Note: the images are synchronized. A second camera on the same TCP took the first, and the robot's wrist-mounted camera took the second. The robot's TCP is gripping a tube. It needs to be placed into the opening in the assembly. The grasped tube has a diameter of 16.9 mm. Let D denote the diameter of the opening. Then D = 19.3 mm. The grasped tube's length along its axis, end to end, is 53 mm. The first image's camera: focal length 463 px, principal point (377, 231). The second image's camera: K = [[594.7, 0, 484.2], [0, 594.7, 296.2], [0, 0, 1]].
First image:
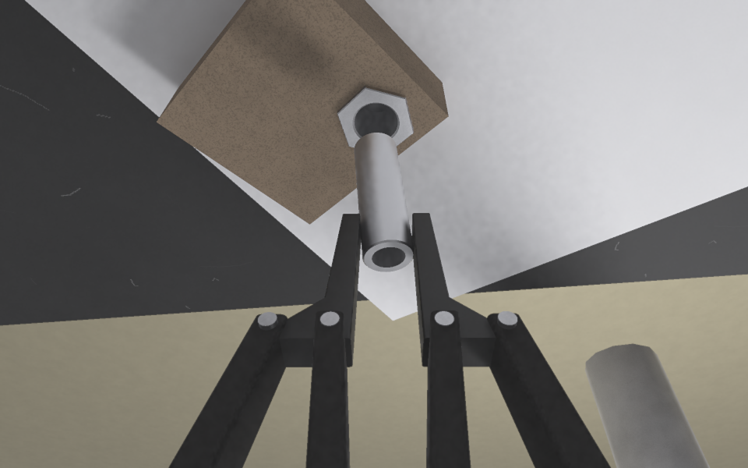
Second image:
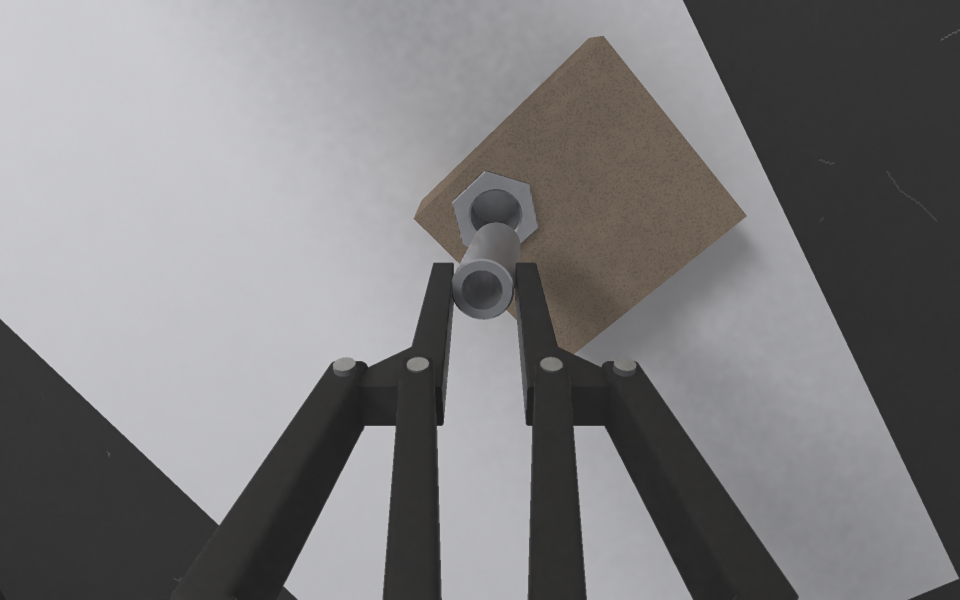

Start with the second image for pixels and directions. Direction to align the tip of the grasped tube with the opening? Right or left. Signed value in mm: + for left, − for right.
0

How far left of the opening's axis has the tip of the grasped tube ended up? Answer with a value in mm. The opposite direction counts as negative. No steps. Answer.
0

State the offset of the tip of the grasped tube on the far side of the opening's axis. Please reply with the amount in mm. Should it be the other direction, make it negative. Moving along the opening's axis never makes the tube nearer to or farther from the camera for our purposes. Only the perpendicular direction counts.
4

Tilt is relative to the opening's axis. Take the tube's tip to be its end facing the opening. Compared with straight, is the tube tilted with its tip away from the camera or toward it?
It's tilted with its tip away from the camera.

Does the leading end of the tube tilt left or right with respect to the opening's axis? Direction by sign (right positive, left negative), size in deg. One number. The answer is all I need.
5

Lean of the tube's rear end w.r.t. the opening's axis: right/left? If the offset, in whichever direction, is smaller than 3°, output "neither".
Left

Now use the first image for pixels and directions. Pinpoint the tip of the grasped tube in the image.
(375, 149)

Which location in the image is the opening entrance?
(376, 123)

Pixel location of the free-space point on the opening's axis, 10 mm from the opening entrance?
(375, 136)

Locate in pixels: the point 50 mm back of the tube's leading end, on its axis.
(387, 249)

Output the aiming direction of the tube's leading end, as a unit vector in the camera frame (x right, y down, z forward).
[-0.08, -0.76, 0.64]

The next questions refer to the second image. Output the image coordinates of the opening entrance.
(495, 215)

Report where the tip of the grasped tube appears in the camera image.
(496, 246)

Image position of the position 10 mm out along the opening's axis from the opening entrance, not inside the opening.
(495, 222)

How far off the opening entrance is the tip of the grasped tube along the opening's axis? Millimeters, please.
26 mm

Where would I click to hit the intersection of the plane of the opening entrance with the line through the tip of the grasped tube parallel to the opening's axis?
(495, 226)

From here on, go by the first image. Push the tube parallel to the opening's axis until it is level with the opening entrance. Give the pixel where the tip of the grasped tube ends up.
(376, 115)
